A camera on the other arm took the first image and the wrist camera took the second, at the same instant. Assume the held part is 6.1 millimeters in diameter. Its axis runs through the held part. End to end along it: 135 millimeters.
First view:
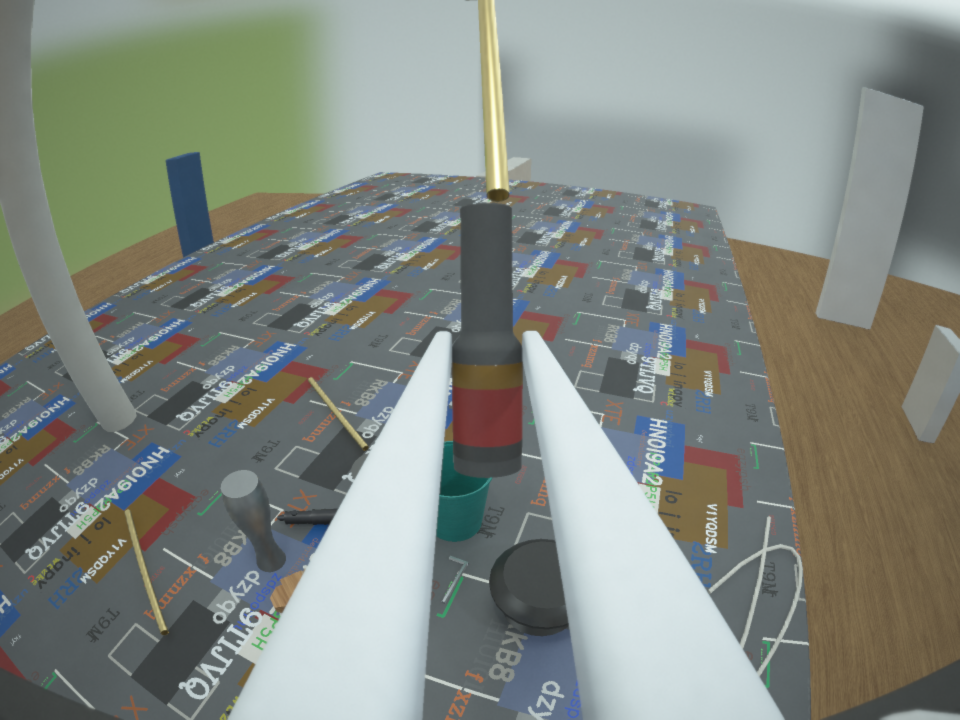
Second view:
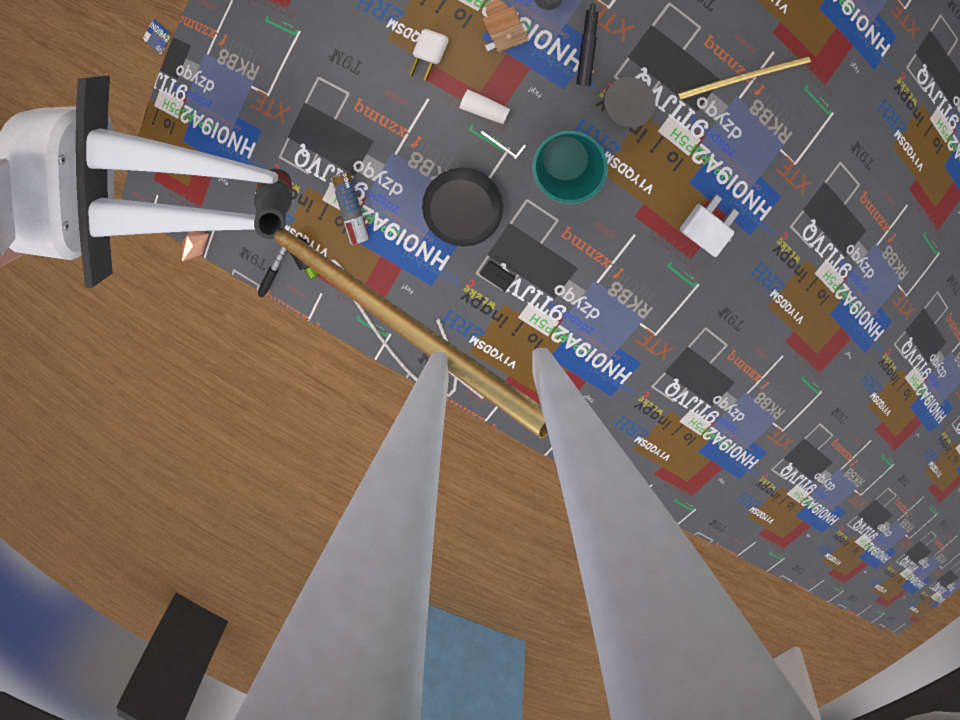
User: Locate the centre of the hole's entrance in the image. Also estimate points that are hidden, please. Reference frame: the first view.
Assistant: (486, 207)

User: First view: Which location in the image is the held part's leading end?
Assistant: (498, 195)

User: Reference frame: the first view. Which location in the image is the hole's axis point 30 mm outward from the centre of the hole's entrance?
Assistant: (485, 97)

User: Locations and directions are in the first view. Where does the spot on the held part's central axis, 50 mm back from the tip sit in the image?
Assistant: (490, 72)

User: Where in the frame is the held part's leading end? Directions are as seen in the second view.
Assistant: (281, 235)

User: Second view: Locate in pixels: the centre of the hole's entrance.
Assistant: (269, 223)

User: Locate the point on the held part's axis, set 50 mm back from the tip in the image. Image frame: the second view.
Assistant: (344, 281)

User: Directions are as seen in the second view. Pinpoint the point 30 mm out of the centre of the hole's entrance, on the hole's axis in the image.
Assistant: (266, 250)

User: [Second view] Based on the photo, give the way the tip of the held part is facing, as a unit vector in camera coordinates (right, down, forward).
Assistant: [-0.69, -0.47, 0.55]

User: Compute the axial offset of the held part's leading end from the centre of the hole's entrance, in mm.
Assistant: 4.1 mm

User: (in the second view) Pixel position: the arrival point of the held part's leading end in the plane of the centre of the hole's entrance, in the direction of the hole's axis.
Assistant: (281, 232)

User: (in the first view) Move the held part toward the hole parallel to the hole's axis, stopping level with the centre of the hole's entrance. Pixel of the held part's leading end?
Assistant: (498, 210)

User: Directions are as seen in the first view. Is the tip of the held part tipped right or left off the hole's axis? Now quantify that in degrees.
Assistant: Right, 2°

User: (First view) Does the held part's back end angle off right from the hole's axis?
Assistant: No

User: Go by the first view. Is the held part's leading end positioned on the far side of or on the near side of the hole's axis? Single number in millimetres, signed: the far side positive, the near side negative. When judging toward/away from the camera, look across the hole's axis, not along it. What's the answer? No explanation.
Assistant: 5.1

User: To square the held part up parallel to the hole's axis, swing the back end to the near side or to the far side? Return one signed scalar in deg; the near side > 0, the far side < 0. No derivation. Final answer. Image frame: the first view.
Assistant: 25

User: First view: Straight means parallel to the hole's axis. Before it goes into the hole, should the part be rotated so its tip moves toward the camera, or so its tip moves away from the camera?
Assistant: It should be rotated so its tip moves away from the camera.

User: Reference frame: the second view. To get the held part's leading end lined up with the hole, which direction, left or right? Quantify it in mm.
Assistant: Left, 5.0 mm

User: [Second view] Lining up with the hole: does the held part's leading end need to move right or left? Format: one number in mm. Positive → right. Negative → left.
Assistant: -5.0

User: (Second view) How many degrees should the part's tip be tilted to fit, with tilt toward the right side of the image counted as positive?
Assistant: 25°

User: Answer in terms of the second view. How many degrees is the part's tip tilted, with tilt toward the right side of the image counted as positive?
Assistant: -25°
